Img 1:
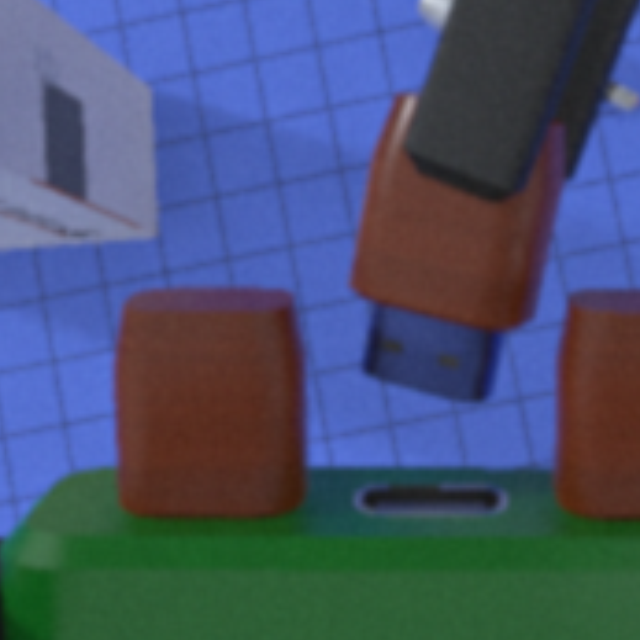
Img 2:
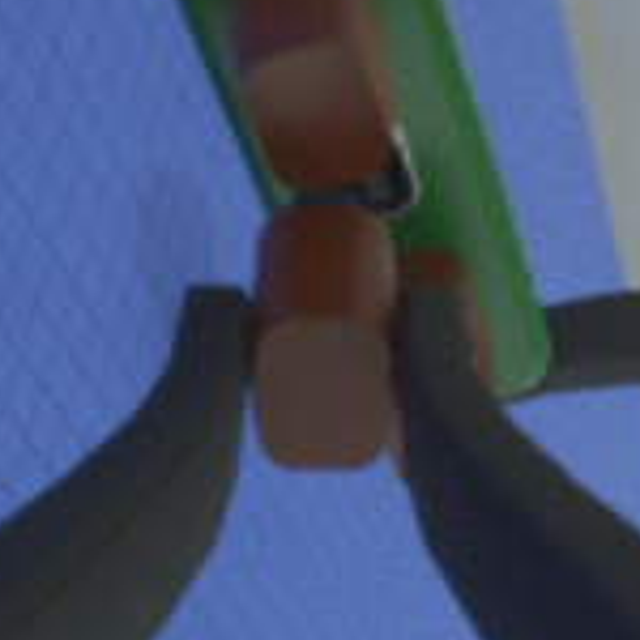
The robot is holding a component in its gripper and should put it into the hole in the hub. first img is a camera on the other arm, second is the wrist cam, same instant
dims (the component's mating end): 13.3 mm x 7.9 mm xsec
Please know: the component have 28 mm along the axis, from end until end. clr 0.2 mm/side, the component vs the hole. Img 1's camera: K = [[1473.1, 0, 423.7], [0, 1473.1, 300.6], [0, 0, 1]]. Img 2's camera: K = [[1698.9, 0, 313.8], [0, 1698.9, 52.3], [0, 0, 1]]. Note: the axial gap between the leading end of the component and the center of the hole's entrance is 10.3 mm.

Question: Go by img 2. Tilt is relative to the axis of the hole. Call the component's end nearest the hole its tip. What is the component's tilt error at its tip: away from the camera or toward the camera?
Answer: The tip is off by 11° away from the camera.
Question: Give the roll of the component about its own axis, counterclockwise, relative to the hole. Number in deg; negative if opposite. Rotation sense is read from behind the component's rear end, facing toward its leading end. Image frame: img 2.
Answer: -18
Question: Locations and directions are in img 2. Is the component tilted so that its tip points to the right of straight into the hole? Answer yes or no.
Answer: yes
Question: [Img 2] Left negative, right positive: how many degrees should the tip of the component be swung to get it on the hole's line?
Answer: -2°
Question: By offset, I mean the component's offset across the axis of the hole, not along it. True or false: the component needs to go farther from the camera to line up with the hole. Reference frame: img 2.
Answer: False
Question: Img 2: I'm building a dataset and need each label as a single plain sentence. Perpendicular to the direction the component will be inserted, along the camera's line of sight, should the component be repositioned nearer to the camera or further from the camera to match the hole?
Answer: It should be repositioned nearer to the camera.
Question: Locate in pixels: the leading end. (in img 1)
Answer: (426, 383)
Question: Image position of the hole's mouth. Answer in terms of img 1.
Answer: (430, 499)
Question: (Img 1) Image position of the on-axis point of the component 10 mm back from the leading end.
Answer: (445, 287)
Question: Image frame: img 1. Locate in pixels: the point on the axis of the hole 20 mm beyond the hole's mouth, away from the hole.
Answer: (430, 299)
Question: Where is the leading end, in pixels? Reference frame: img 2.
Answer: (324, 244)
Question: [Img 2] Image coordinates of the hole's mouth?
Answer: (367, 167)
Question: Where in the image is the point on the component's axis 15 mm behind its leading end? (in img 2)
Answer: (323, 320)
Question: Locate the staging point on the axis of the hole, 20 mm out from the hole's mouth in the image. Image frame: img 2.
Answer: (382, 288)
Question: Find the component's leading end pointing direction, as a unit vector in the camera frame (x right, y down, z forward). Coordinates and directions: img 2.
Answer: [0.01, -0.37, 0.93]
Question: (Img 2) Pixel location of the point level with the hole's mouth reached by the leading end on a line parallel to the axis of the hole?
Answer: (319, 184)
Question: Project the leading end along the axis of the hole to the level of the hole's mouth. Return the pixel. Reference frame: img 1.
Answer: (426, 481)
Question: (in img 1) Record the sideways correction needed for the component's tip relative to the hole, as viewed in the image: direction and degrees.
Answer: Right, 11°
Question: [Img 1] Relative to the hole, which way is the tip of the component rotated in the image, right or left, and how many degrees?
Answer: Left, 11 degrees
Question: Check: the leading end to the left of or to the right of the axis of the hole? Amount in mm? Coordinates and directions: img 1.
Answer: Left, 0.5 mm
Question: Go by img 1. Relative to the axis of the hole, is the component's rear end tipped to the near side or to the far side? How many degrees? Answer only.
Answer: 0°
